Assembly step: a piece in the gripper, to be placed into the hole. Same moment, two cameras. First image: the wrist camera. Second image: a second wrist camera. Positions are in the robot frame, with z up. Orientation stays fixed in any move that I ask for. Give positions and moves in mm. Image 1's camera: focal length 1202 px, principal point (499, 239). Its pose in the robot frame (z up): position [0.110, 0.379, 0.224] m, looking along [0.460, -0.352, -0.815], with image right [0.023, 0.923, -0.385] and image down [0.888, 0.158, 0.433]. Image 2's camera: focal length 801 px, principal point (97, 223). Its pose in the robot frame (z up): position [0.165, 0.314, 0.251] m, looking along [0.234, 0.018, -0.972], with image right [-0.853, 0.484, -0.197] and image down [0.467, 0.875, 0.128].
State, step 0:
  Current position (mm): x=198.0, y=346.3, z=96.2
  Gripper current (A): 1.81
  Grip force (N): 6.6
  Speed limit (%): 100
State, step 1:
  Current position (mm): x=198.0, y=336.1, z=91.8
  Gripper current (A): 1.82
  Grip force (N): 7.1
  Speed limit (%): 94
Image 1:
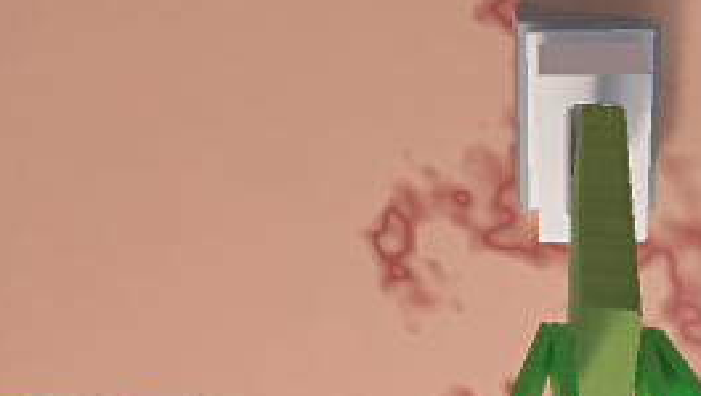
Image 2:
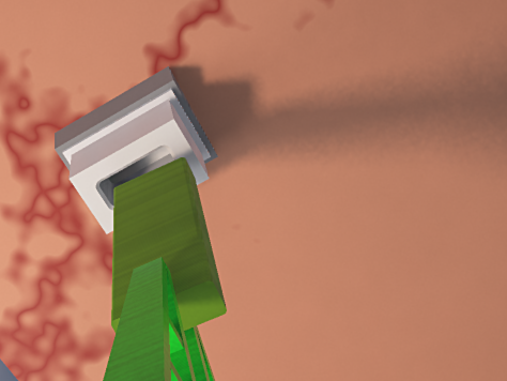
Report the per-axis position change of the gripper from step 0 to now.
x=0.0, y=-10.2, z=-4.4
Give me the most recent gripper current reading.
1.82 A
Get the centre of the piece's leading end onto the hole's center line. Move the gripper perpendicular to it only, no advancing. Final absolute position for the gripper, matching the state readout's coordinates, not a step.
x=202.4, y=336.0, z=91.8
